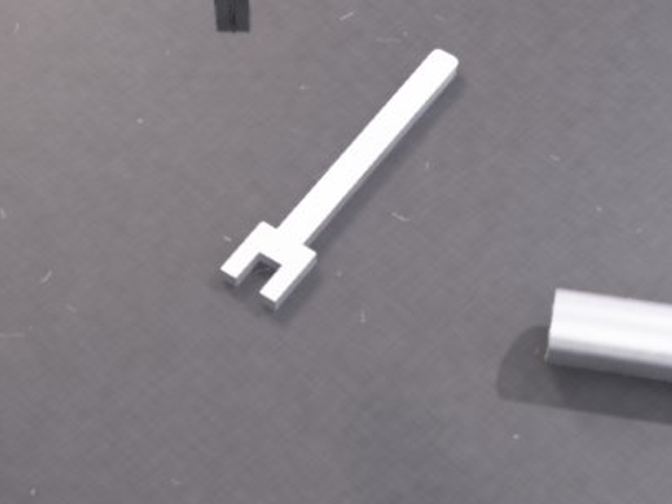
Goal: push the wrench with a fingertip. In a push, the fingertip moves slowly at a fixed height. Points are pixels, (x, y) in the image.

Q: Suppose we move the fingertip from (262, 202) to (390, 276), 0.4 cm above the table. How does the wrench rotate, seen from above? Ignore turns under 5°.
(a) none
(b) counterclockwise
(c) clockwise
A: b
